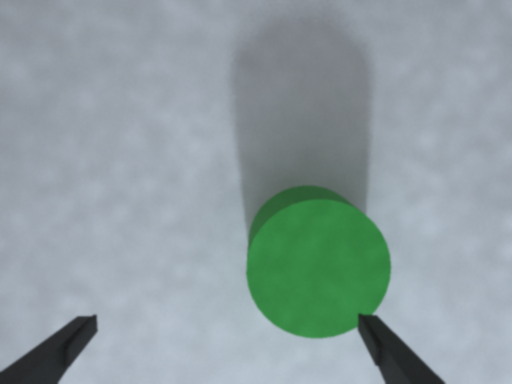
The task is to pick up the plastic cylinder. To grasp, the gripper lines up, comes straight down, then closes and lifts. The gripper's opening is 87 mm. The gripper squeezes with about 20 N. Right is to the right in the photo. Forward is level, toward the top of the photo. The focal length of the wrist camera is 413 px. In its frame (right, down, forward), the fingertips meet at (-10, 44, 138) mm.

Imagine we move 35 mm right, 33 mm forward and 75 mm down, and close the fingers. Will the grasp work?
No.

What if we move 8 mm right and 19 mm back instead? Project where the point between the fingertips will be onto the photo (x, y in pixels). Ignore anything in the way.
(251, 375)

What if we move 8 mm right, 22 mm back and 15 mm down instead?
(251, 359)

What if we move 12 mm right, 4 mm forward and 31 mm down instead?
(261, 277)

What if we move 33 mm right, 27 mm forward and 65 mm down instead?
(305, 207)
